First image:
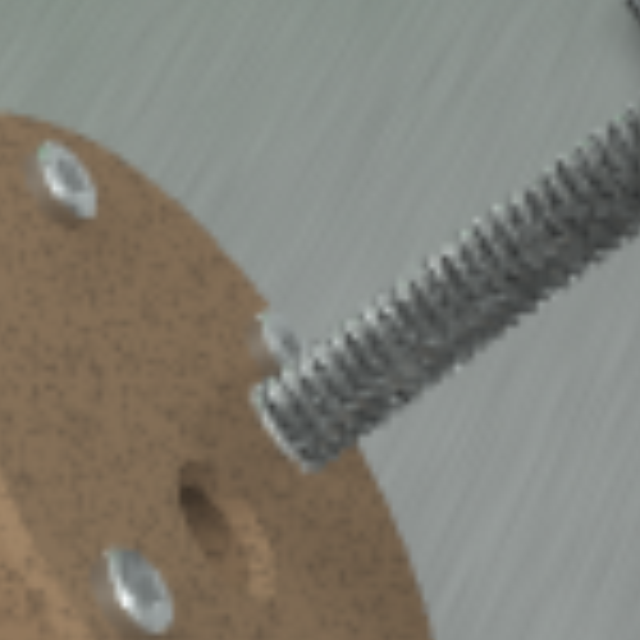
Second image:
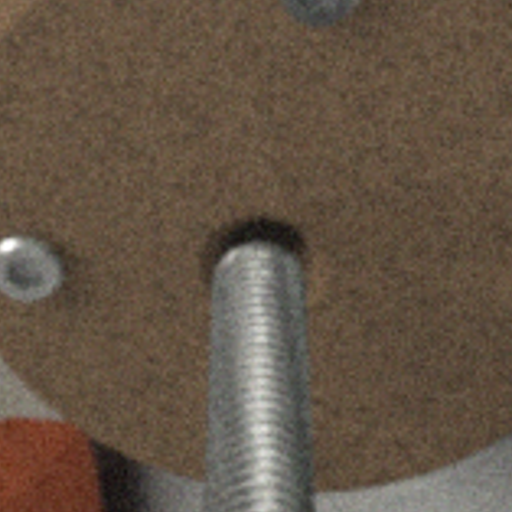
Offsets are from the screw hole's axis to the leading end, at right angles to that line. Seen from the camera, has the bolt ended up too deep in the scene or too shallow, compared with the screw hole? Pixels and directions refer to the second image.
Too shallow
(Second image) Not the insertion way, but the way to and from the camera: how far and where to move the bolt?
4.1 mm farther from the camera
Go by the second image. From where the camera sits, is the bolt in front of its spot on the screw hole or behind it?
in front
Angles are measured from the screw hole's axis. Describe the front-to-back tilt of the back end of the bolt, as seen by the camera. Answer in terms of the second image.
Leaning toward the camera
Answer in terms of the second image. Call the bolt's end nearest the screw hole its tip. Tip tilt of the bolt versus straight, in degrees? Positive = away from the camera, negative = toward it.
+5°
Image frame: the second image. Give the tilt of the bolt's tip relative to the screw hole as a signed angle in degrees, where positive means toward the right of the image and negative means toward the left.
-3°
